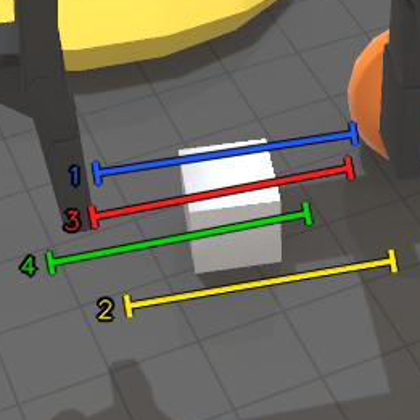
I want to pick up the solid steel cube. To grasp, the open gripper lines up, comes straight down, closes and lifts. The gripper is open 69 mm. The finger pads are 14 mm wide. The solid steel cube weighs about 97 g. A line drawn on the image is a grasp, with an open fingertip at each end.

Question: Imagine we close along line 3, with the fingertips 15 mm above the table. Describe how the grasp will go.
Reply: It's held firmly, and lifts cleanly.
